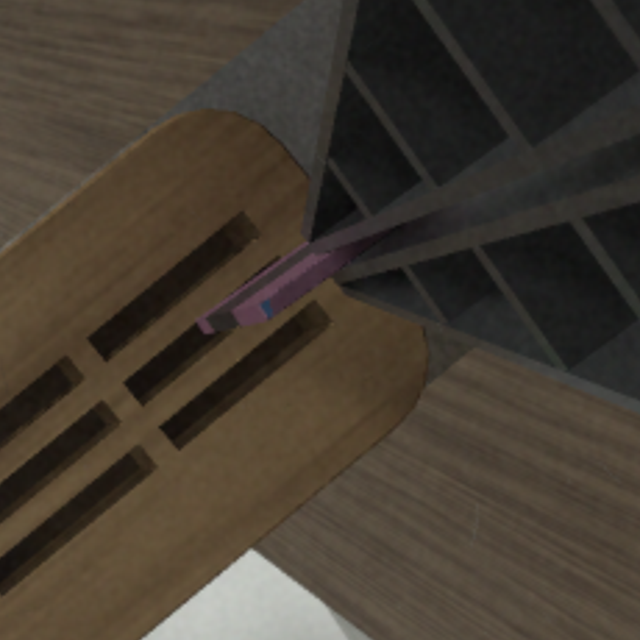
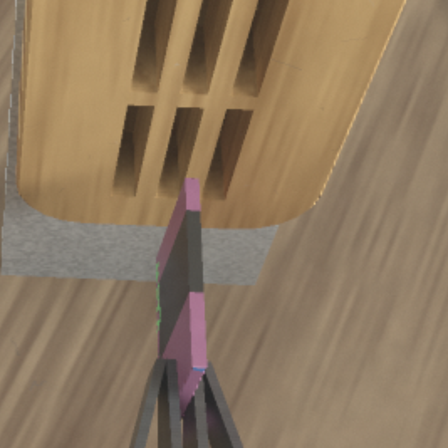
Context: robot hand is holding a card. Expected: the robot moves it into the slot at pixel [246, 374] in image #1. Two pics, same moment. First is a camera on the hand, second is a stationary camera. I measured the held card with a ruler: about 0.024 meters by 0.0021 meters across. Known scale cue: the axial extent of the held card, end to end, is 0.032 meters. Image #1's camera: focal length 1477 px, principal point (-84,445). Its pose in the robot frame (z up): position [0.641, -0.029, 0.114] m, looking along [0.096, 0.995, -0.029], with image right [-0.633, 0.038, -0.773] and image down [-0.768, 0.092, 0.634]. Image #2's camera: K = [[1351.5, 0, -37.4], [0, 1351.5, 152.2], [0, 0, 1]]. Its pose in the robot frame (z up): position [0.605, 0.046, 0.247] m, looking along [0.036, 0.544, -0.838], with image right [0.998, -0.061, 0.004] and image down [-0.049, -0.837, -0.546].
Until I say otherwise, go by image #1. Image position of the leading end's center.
(278,270)
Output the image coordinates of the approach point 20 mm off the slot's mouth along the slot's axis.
(290,364)
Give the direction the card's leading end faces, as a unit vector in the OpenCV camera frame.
[-0.01, -0.03, 1.00]
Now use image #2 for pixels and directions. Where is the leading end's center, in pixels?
(176,219)
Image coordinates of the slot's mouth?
(131,153)
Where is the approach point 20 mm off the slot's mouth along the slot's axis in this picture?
(134,266)
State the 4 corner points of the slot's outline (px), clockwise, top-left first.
(127,105), (154,106), (135,197), (110,196)
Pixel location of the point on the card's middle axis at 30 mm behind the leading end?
(181,391)
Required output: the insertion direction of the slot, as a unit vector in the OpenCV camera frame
[0.04, -0.84, 0.55]
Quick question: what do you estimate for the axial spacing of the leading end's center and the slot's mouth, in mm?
6 mm
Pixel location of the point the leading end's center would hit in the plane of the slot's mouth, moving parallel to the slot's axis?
(174,189)
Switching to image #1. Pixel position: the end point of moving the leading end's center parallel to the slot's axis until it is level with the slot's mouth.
(266,276)
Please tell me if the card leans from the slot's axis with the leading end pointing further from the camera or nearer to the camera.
further
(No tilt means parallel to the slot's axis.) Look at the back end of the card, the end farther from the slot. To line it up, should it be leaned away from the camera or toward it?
Away
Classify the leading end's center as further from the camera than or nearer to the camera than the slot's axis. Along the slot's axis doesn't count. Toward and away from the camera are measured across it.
further
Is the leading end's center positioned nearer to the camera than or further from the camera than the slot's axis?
further
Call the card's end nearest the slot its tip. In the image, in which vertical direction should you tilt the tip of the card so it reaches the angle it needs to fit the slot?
Down
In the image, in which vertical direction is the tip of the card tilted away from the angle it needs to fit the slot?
Up
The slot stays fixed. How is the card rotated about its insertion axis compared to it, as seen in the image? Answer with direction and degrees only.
clockwise 4 degrees
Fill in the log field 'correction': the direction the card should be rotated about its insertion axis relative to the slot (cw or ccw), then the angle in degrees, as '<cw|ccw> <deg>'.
ccw 4
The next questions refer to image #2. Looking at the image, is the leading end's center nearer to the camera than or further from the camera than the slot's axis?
further
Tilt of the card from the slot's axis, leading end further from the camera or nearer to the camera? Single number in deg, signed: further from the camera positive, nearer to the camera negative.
+3
